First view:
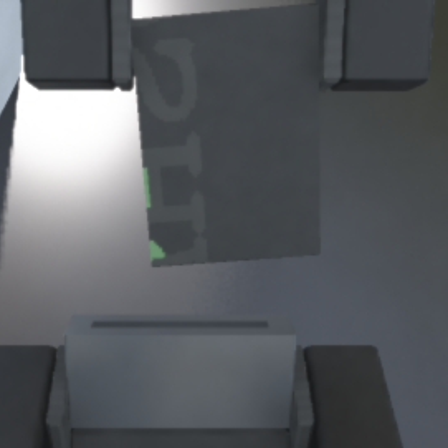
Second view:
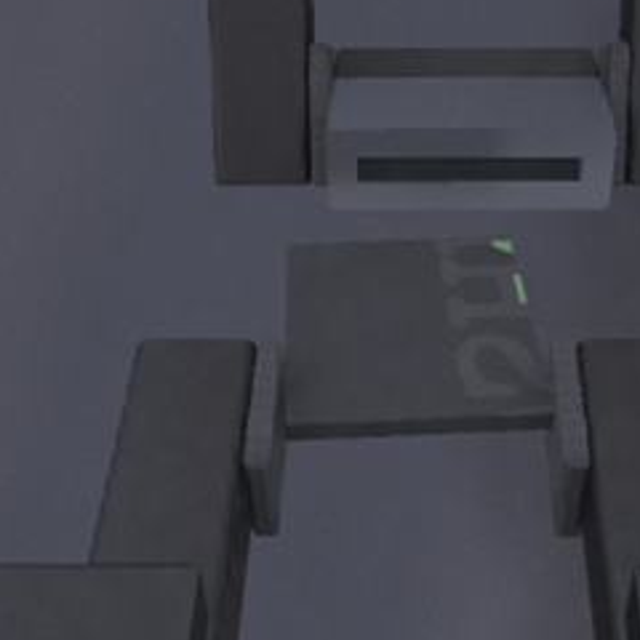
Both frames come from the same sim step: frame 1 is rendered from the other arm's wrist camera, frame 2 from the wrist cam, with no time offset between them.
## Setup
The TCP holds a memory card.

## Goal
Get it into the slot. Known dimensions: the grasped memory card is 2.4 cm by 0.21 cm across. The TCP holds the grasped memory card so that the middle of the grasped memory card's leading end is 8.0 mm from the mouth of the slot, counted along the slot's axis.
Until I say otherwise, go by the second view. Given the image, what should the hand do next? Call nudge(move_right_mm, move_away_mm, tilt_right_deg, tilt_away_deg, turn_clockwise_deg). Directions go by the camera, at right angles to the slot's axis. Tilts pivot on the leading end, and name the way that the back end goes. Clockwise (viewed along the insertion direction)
nudge(8.1, -5.1, -4, 0, 0)
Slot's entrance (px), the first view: [180, 324]
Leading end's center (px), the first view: [235, 259]
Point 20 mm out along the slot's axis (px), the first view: [180, 177]
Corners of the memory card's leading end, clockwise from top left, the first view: [152, 264], [318, 251], [320, 255], [151, 267]
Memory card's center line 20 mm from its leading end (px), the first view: [228, 111]
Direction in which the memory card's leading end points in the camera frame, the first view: [0.08, 0.92, 0.39]
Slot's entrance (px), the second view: [469, 169]
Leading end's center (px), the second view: [398, 247]
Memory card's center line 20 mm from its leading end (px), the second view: [411, 351]
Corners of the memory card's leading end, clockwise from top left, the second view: [286, 243], [508, 234], [507, 251], [288, 260]
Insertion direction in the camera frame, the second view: [0.01, -0.62, 0.79]
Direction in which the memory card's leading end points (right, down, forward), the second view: [-0.06, -0.61, 0.79]
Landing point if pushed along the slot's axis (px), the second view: [398, 212]
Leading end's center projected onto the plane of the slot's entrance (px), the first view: [233, 313]
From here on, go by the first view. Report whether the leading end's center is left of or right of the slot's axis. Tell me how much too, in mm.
8 mm right
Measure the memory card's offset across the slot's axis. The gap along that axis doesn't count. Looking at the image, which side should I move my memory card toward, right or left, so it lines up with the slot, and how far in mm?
Left, 8 mm
